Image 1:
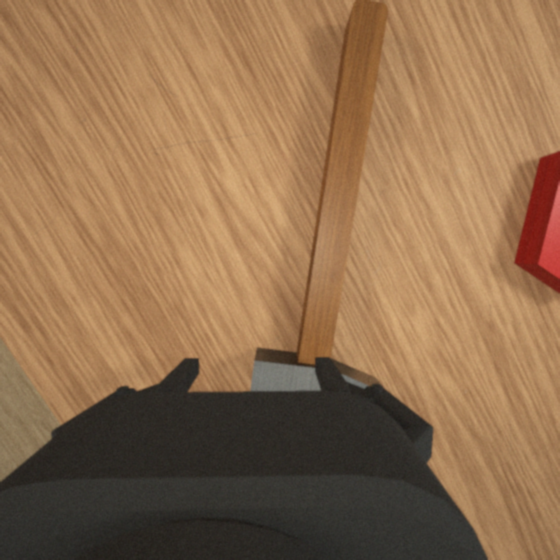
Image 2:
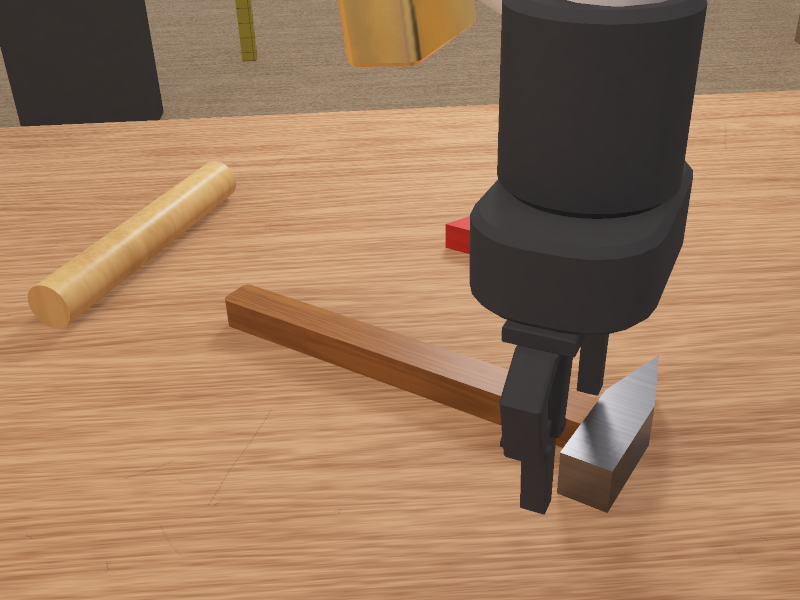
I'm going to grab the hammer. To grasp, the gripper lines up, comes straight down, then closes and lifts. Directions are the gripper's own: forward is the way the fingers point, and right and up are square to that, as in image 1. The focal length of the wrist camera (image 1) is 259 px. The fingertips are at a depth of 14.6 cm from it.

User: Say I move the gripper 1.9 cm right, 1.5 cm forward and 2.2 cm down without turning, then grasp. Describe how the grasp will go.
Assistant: A finger hits the hammer on the way in.

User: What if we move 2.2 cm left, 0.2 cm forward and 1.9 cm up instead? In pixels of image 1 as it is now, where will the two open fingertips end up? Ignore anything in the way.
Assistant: [160, 331] and [276, 330]

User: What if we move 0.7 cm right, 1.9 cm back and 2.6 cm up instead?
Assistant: [200, 330] and [336, 329]

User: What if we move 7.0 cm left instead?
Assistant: [72, 366] and [189, 365]

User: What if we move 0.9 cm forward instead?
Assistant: [203, 359] and [312, 358]

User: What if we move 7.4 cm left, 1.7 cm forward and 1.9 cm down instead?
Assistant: [89, 383] and [193, 382]

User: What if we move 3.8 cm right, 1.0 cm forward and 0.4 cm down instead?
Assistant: [267, 365] and [374, 364]

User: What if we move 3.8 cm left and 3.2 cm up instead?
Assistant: [126, 310] and [246, 309]
